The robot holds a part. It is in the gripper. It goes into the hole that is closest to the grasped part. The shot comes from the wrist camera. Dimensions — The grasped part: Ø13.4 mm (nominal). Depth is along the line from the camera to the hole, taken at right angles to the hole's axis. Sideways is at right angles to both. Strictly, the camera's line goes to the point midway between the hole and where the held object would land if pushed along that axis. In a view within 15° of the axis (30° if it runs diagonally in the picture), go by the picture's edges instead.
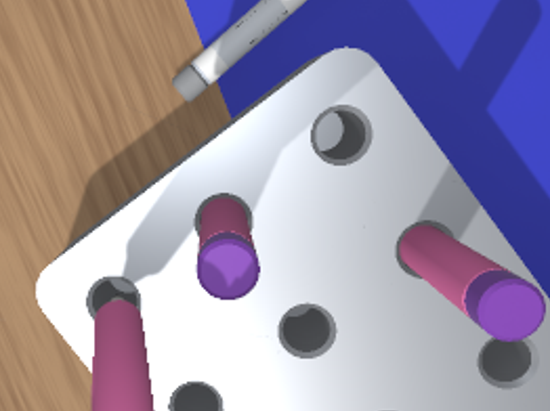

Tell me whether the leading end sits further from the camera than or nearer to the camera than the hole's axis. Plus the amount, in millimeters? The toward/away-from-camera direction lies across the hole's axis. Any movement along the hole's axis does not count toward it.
2.9 mm nearer
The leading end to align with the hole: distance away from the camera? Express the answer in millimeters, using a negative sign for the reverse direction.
+2.9
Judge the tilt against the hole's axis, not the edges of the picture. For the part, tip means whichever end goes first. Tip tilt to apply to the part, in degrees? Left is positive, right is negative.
-9°
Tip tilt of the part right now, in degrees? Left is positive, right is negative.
+9°
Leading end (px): (117,296)
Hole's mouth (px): (113,302)
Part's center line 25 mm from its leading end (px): (118,326)
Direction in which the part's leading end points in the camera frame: [-0.03, -0.26, 0.96]
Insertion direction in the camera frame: [0.11, -0.18, 0.98]
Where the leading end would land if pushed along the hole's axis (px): (118,294)
